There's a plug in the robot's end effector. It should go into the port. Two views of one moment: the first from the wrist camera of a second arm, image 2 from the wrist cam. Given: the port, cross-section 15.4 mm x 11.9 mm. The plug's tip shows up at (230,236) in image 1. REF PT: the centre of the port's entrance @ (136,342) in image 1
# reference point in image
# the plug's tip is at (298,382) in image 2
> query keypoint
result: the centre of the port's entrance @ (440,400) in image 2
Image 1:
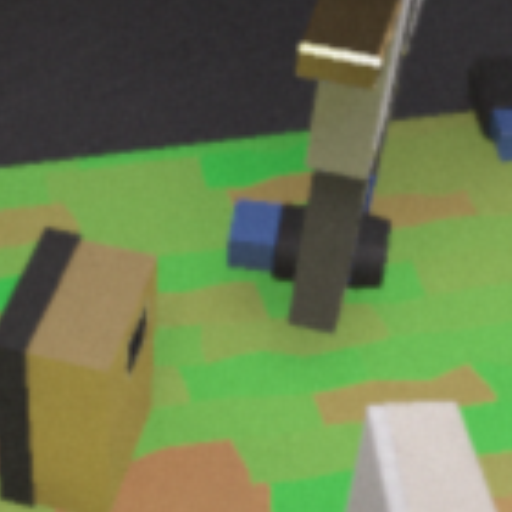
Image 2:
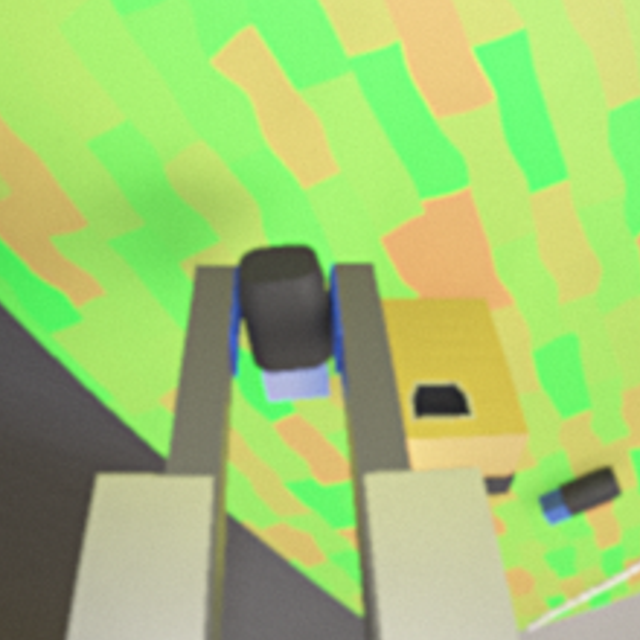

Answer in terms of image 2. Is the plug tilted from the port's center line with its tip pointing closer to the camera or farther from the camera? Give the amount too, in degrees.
Farther, 2°
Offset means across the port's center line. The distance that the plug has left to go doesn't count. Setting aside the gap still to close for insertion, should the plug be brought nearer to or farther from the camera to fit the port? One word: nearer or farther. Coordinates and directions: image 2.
farther
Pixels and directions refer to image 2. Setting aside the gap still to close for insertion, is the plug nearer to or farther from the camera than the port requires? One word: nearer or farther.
nearer
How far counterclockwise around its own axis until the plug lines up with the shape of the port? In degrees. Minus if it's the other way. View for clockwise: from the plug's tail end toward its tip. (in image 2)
-1
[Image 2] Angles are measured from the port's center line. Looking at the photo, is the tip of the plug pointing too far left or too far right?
It's pointing too far right.
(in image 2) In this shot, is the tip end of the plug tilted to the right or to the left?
It's tilted to the right.
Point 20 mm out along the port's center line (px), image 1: (220,361)
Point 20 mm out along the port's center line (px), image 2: (452,346)
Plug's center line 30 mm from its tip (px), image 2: (282,289)
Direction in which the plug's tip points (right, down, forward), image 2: [0.12, 0.75, 0.65]
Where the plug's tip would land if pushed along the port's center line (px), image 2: (298,414)
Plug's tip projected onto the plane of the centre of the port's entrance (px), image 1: (181,226)
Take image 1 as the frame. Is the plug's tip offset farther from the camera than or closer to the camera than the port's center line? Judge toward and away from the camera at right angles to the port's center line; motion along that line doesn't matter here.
Farther
